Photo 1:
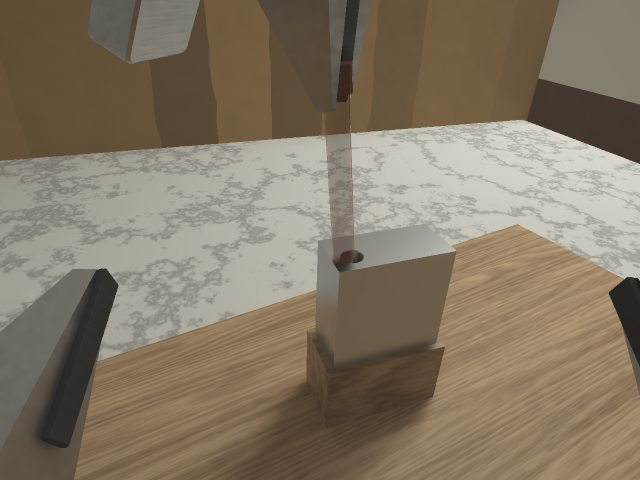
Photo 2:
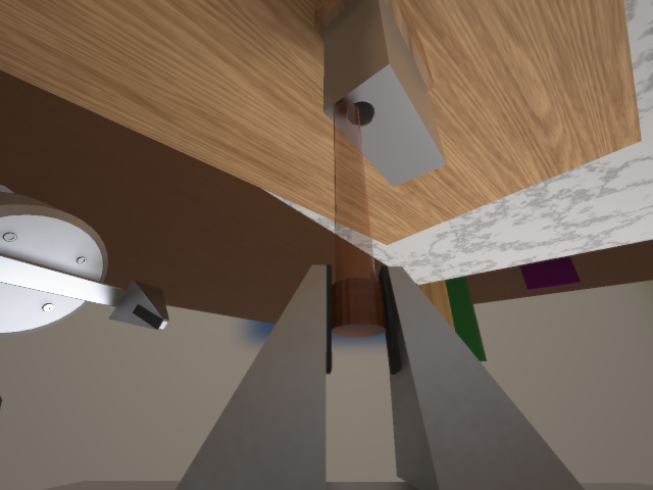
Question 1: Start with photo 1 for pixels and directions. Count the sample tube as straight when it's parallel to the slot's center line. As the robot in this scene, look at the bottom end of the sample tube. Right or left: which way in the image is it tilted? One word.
right

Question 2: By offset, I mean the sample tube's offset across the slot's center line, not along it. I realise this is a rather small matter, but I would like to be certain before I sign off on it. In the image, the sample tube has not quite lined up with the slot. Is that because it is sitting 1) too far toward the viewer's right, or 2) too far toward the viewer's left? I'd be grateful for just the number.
2

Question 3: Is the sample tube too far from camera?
No
